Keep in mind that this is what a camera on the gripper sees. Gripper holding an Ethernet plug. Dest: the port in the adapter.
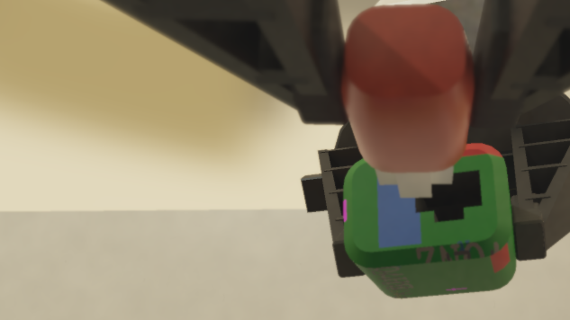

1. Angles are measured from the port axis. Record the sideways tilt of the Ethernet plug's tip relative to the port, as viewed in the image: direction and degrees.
Left, 6.1°
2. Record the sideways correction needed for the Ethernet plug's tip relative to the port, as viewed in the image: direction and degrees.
Right, 6.1°
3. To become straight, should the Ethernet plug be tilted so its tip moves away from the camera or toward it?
It should be tilted so its tip moves toward the camera.
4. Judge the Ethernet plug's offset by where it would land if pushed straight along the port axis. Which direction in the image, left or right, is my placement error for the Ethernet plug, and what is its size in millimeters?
Left, 3.4 mm
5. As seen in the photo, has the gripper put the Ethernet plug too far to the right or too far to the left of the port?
It has put it too far to the left.
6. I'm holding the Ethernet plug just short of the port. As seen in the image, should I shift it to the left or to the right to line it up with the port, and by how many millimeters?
To the right, 3.4 mm
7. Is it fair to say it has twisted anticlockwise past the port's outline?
No
